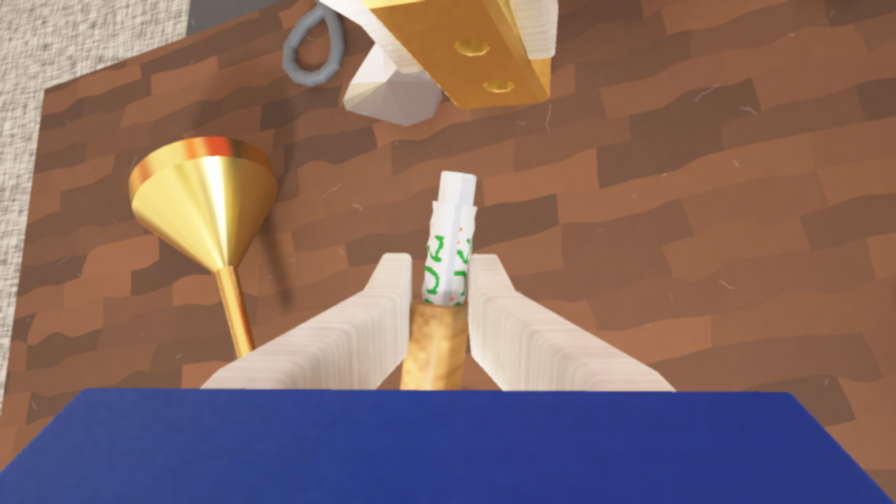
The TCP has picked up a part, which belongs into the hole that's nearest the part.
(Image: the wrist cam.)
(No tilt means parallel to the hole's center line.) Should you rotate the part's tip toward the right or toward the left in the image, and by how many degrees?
Toward the left, 4°
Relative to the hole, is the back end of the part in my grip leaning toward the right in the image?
No
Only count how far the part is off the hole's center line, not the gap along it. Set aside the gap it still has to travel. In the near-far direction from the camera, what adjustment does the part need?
Move it farther from the camera.
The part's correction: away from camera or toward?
Away from the camera.
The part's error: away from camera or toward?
Toward the camera.
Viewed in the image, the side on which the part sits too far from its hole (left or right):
Left
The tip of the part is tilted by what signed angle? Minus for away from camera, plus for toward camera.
+12°
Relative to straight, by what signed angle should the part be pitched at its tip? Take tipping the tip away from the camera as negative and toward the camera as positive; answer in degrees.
-12°
